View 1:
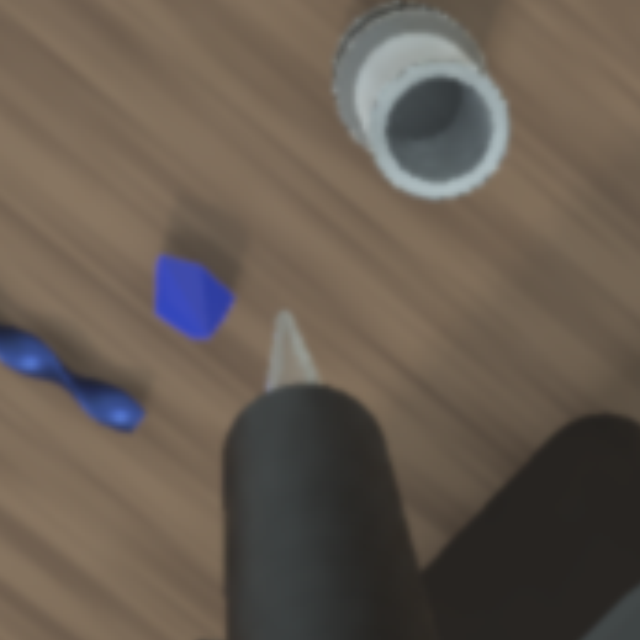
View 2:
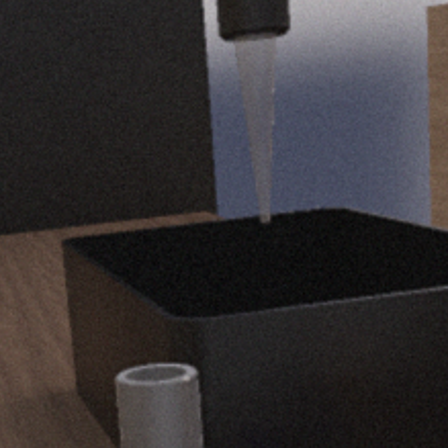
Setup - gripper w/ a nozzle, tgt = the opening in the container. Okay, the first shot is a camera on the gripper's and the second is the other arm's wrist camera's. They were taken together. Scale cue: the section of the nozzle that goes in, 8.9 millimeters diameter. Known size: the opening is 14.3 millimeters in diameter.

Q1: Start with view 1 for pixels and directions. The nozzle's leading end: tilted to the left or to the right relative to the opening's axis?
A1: Left
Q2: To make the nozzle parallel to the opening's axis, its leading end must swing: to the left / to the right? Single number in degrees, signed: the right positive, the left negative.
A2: 3
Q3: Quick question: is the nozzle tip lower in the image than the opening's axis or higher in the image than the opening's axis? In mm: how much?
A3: 18 mm lower
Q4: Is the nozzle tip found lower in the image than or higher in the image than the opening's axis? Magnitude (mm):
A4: 18 mm lower
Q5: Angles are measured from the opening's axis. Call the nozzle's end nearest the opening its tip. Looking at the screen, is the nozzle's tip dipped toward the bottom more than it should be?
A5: No
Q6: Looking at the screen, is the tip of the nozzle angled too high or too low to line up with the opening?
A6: Too high
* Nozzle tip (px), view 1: (284, 318)
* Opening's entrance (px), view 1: (439, 130)
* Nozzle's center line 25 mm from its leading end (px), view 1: (295, 397)
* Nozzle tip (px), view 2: (265, 222)
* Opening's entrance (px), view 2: (156, 373)
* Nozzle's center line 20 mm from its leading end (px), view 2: (260, 130)
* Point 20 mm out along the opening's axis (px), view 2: (148, 287)
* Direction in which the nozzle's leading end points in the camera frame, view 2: [0.09, 0.98, 0.19]
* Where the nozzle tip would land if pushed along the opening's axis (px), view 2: (273, 362)
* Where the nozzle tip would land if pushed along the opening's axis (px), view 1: (285, 259)
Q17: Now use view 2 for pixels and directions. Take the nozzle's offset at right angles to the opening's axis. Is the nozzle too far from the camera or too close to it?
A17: Too far from the camera, by 3 mm.
